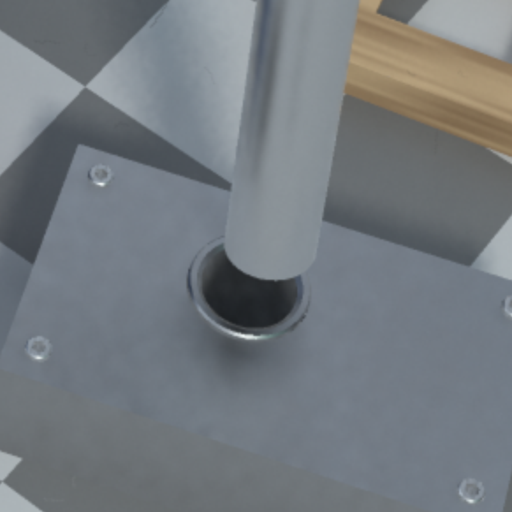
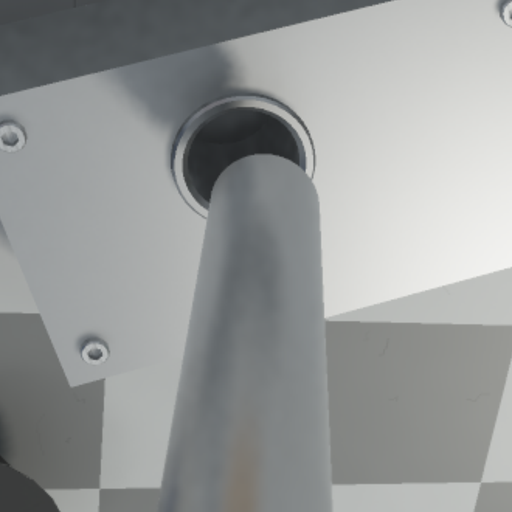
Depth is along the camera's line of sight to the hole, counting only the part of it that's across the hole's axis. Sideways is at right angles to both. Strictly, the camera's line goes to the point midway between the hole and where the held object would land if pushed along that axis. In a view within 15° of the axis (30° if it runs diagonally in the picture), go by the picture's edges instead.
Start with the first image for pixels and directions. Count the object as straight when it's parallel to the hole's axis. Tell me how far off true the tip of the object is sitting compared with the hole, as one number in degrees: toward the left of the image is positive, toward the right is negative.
-8°
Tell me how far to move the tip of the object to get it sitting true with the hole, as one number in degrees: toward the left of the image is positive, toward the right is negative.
8°
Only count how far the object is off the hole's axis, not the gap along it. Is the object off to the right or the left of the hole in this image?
The right
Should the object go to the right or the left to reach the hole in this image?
The left
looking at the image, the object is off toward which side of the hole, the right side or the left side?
the right side
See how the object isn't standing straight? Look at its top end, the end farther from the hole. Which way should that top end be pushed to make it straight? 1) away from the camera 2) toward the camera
2
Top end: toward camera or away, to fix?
toward
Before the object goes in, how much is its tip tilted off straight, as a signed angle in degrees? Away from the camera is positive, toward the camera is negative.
-9°
